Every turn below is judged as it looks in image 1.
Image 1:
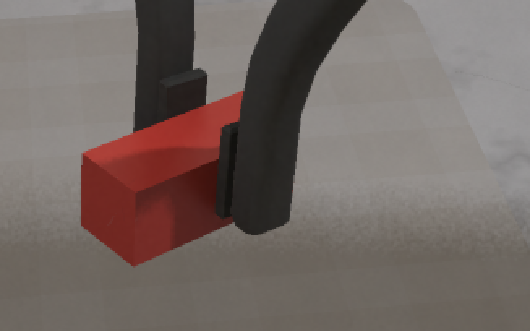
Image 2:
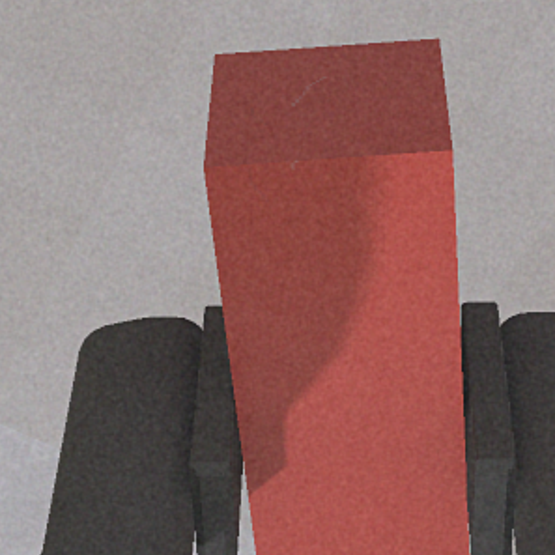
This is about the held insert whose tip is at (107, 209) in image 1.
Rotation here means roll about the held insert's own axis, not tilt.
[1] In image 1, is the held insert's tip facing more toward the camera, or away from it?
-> Toward
